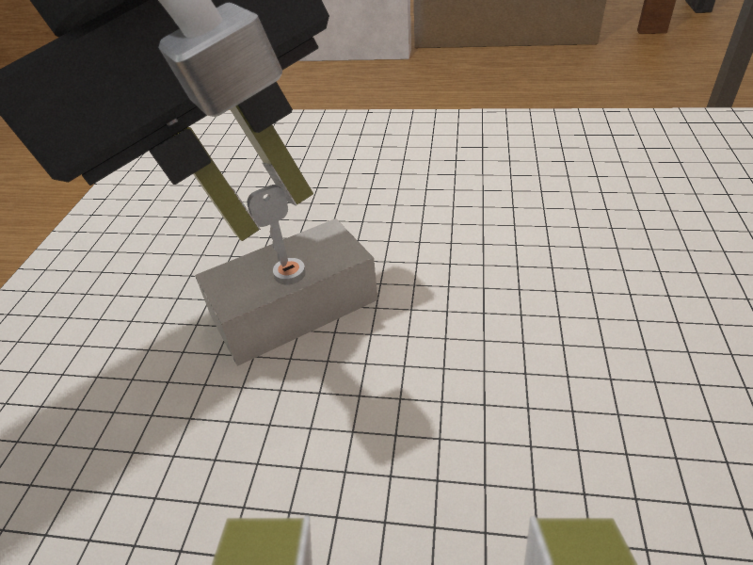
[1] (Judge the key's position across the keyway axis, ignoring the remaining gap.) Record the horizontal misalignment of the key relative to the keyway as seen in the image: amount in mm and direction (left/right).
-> 2 mm left

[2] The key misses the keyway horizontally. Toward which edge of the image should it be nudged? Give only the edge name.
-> right
